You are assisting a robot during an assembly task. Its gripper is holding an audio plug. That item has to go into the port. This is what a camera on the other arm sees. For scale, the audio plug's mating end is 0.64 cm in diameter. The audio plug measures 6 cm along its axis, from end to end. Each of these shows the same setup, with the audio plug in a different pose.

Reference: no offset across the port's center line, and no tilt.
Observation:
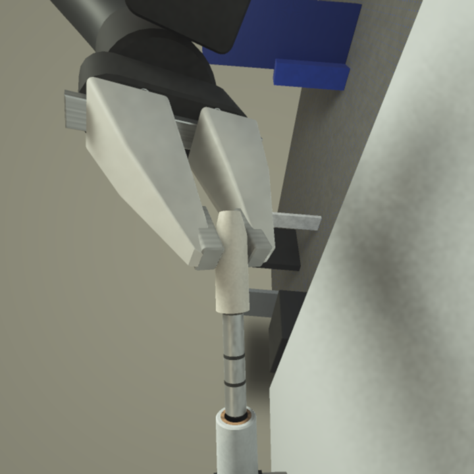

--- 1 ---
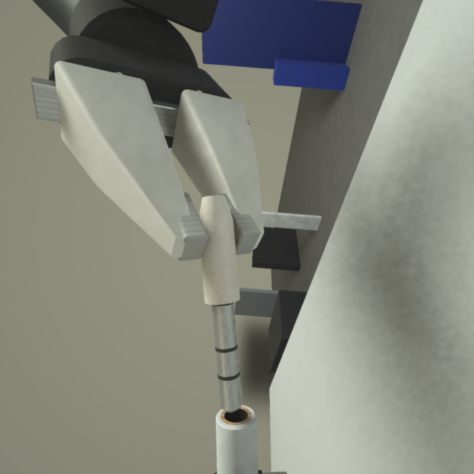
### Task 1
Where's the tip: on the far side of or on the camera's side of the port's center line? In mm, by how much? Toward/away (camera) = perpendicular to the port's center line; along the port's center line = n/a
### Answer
Camera's side, 3.4 mm
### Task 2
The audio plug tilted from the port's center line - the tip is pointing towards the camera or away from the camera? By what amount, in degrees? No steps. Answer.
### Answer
Away, 2 deg
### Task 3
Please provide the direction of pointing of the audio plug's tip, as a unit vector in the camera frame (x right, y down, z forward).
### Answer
[0.09, 1.00, -0.03]

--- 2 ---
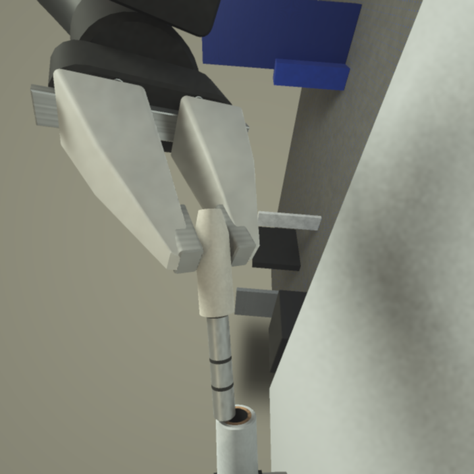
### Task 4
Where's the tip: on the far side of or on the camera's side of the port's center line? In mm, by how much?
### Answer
Camera's side, 1.7 mm
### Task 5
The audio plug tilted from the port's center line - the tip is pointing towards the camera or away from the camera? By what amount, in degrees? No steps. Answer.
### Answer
Away, 3 deg
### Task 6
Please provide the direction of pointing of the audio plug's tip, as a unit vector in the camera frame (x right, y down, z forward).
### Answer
[0.07, 1.00, -0.02]

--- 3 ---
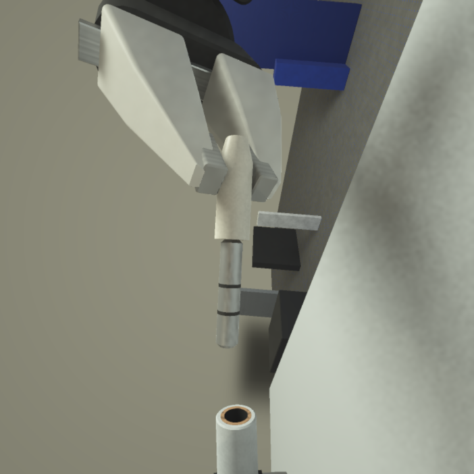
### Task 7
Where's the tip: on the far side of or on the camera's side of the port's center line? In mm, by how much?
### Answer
Camera's side, 4.1 mm
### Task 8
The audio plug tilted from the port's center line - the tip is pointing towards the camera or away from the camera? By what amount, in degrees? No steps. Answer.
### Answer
Away, 1 deg
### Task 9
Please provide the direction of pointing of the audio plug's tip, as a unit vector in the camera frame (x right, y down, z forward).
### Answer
[-0.05, 1.00, -0.06]

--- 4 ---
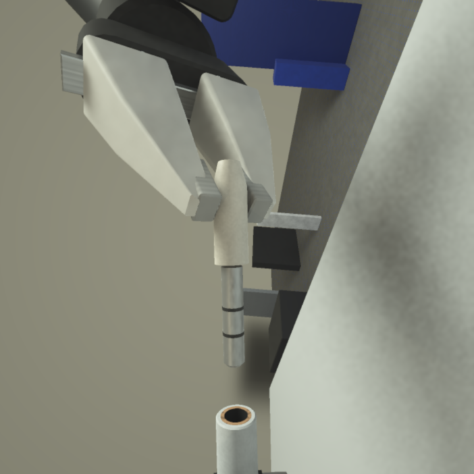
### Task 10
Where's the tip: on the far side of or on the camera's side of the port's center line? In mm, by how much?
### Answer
Far side, 0.1 mm
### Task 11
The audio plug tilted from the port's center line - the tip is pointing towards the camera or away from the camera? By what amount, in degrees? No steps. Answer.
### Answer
Away, 5 deg
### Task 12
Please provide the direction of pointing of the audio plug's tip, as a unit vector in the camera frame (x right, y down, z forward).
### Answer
[0.02, 1.00, 0.02]

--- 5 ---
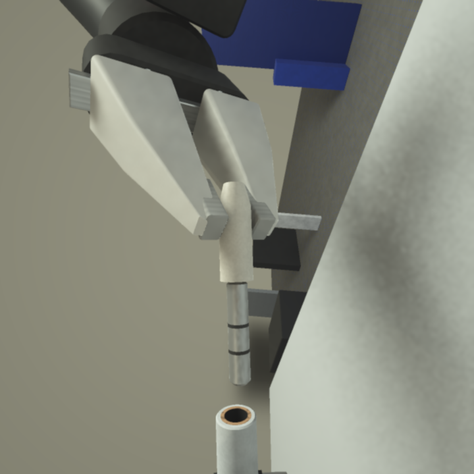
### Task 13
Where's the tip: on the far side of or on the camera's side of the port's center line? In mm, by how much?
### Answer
Far side, 0.2 mm
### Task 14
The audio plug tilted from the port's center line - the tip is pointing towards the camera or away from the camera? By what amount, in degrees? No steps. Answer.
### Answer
0 deg
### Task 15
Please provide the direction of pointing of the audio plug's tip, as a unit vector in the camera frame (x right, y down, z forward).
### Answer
[0.03, 1.00, -0.07]

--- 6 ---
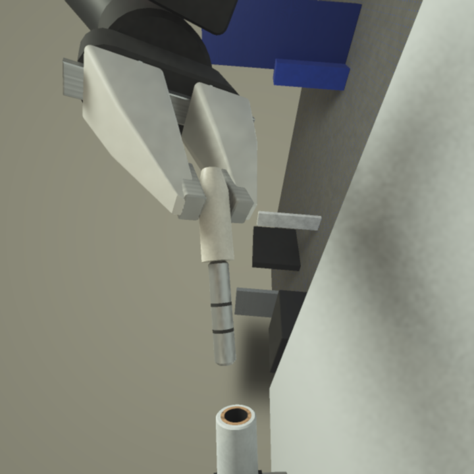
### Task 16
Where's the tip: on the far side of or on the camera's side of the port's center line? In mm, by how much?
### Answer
Camera's side, 1.2 mm
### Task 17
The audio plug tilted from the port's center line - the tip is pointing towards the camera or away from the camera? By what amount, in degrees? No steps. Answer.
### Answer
Towards, 6 deg
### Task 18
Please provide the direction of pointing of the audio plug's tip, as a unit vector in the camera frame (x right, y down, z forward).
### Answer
[0.09, 0.98, -0.16]

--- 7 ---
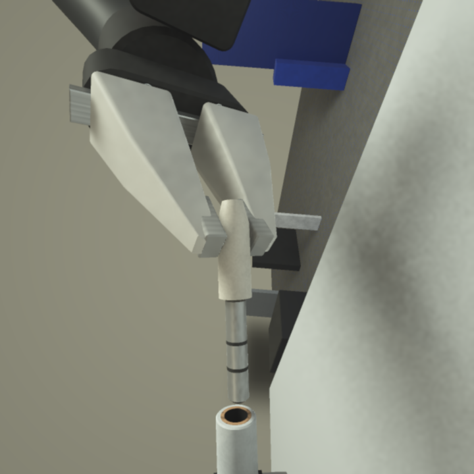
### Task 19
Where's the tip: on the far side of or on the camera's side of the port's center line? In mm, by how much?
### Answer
Far side, 0.8 mm
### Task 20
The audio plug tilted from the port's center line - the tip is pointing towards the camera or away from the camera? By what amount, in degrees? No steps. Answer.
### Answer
0 deg
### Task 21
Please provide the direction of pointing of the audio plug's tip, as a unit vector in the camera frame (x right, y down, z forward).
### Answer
[0.03, 1.00, -0.07]
